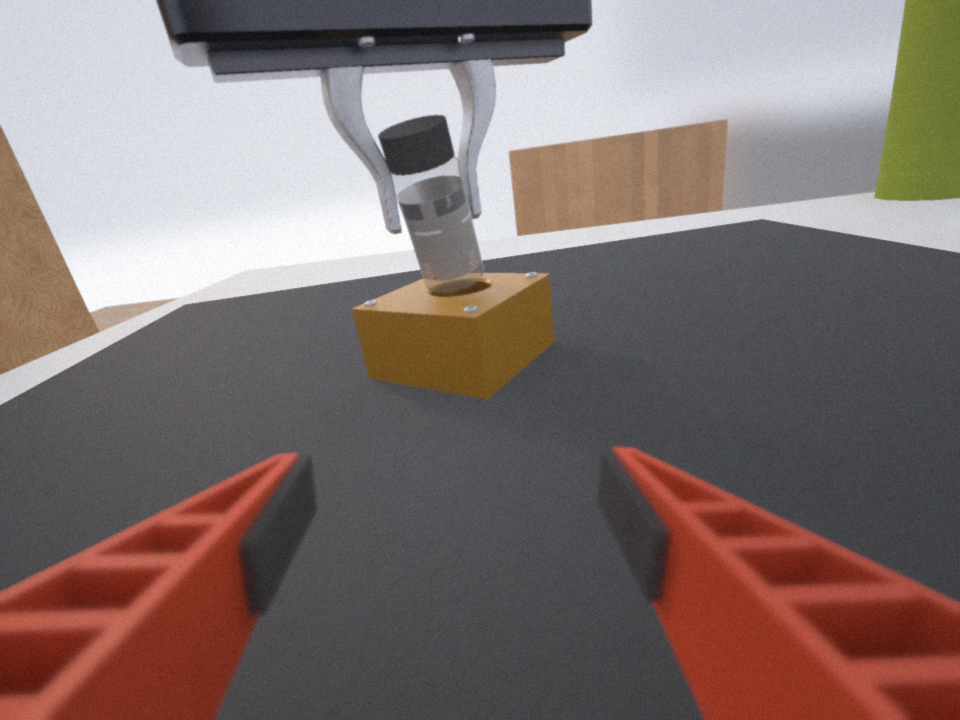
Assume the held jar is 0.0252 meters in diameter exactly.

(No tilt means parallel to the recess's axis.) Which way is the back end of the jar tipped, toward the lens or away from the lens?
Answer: Toward the lens
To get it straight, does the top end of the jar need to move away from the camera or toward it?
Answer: Away
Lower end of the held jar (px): [455, 279]
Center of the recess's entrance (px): [460, 286]
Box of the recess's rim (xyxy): [429, 278, 491, 296]
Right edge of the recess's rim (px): [491, 282]
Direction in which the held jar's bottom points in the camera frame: [0.21, 0.75, 0.63]
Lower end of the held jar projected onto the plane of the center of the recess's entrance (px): [456, 288]
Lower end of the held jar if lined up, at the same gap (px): [459, 278]
